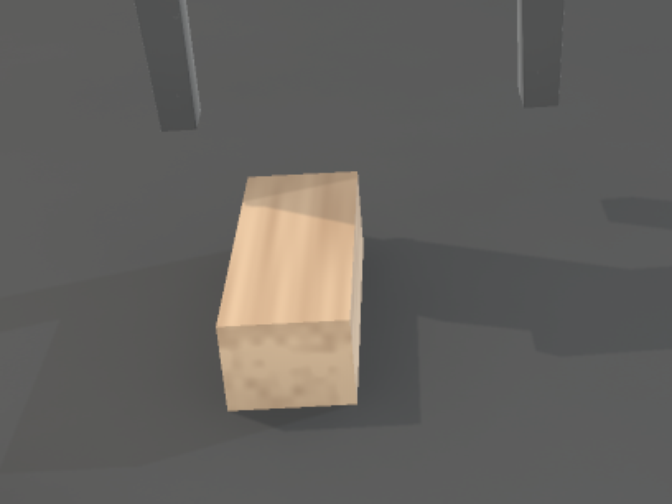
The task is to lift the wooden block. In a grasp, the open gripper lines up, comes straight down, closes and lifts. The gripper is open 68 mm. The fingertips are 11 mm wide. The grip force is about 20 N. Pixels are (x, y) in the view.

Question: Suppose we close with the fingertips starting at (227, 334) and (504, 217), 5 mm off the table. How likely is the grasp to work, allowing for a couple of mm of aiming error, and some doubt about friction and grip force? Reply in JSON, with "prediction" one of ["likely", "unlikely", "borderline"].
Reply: {"prediction": "unlikely"}
